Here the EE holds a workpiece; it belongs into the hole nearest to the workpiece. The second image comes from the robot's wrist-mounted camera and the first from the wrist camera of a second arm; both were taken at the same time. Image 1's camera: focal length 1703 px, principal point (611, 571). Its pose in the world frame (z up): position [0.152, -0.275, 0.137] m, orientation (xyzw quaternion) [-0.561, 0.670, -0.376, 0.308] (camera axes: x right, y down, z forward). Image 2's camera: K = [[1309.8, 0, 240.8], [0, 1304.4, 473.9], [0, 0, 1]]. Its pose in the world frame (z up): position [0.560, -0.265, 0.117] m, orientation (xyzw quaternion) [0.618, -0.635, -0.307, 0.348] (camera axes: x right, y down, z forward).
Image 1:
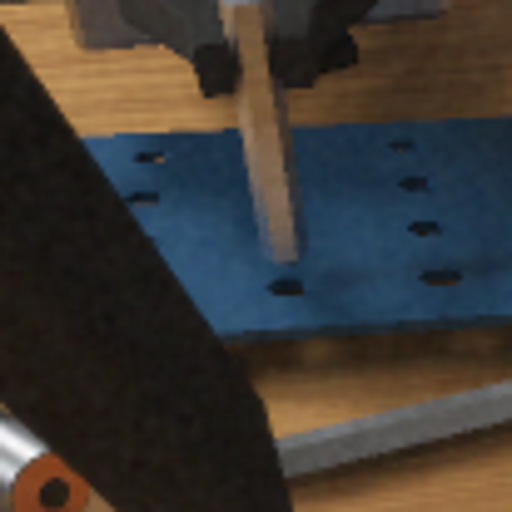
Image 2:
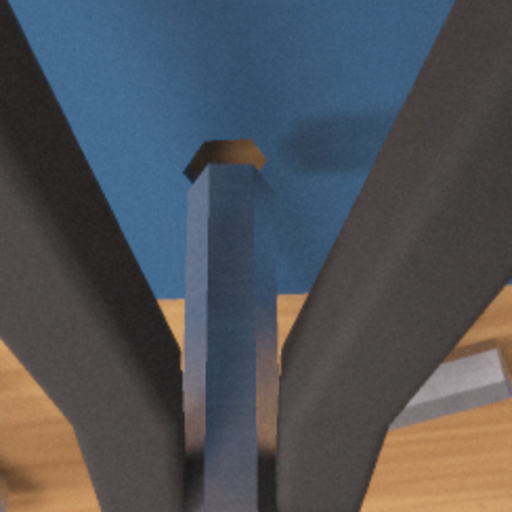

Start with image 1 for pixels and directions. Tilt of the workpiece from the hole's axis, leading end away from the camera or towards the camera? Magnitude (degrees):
Away, 1.1°
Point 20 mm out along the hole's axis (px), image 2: (239, 309)
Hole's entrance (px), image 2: (227, 170)
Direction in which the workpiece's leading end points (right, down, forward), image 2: [0.00, -0.83, 0.56]
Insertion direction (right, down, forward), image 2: [-0.06, -0.82, 0.57]
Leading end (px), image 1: (286, 256)
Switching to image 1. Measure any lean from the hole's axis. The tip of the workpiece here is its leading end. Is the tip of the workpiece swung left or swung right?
It's swung right.
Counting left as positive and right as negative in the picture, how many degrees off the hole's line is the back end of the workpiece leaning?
3.3°
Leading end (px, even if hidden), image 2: (231, 187)
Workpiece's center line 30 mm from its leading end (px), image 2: (230, 422)
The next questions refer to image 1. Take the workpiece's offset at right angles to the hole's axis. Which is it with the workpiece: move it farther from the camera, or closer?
Move it closer to the camera, 2.3 mm.
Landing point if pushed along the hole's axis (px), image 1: (289, 282)
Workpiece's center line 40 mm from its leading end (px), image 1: (253, 48)
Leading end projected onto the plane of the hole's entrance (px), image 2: (228, 153)
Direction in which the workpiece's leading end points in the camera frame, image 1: [0.04, 0.83, 0.55]
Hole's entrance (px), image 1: (289, 286)
